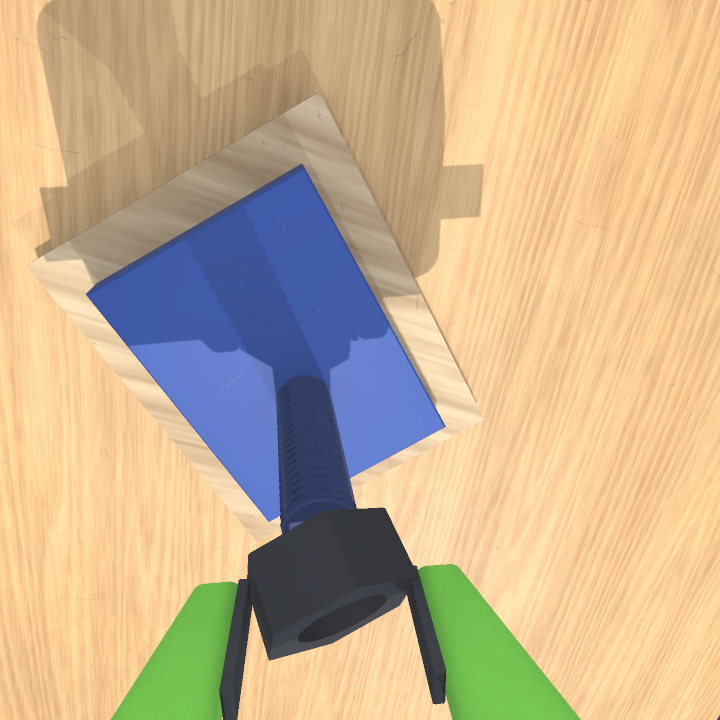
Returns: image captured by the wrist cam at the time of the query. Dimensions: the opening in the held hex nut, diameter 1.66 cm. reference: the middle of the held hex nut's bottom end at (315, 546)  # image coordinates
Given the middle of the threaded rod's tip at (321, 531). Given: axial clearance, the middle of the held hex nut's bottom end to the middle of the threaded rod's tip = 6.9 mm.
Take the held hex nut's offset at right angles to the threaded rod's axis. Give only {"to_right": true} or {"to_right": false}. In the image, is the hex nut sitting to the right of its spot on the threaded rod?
{"to_right": false}
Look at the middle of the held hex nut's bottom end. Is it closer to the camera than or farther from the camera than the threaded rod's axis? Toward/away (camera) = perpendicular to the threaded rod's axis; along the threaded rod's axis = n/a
closer
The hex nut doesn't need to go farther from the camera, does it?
Yes, it does.
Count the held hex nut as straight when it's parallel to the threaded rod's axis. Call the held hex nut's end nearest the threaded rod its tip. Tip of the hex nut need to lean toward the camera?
No
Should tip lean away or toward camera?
away
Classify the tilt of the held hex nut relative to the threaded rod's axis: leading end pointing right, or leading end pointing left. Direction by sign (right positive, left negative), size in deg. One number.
-14
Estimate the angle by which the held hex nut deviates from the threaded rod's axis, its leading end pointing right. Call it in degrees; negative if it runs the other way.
-14
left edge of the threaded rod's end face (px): (284, 537)
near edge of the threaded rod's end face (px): (317, 502)
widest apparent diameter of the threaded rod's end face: 74 px
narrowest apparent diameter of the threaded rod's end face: 58 px
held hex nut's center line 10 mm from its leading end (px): (335, 598)
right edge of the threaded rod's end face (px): (357, 525)
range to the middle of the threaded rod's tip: 11.6 cm
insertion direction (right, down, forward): [-0.15, -0.40, 0.91]
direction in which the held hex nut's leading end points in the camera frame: [-0.40, -0.73, 0.56]
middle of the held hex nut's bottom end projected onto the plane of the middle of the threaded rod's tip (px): (312, 521)
